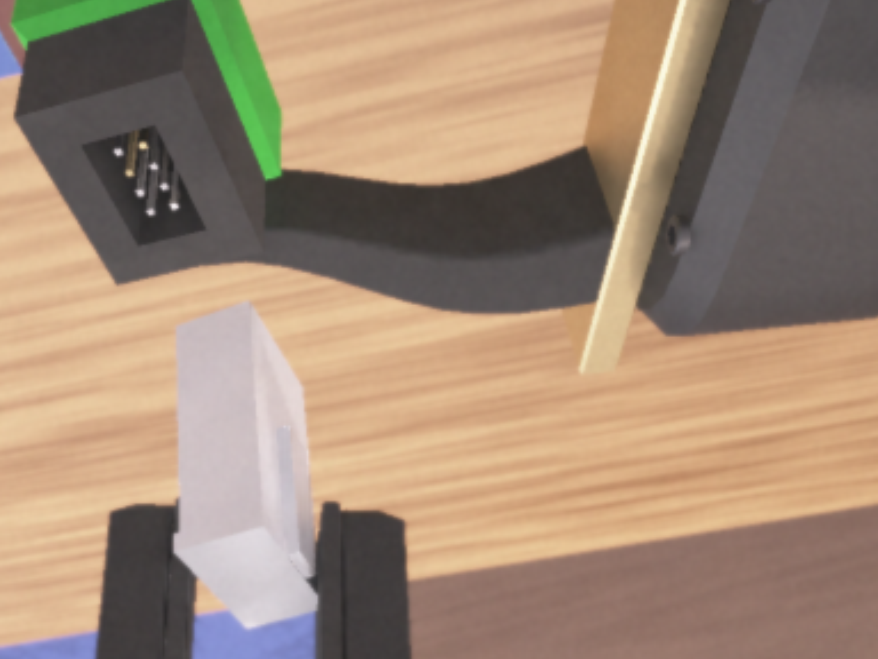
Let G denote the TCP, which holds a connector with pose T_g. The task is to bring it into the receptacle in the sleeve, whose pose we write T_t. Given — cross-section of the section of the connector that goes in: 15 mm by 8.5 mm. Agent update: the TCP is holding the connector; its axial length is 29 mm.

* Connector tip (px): (241, 355)
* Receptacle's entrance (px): (146, 189)
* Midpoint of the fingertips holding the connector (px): (257, 529)
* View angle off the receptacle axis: 42°
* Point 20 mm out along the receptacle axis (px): (132, 322)
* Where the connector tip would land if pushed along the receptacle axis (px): (246, 230)

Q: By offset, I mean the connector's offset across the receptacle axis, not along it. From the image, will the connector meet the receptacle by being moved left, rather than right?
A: Yes

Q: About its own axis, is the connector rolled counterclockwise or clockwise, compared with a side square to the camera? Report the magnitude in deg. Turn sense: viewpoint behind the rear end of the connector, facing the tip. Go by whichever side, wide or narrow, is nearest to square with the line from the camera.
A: 22° counterclockwise

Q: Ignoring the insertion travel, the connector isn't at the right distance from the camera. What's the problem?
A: It's too far from the camera.

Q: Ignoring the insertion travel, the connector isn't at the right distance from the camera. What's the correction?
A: Bring it closer to the camera.

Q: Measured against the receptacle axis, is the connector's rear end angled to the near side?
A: Yes

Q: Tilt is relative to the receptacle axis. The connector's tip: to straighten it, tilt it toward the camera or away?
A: Toward, by 2°.

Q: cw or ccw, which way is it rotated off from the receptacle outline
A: ccw

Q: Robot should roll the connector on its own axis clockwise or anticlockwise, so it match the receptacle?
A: clockwise

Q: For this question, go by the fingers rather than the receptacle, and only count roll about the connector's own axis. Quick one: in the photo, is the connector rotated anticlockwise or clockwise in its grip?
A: It's rotated anticlockwise in its grip.
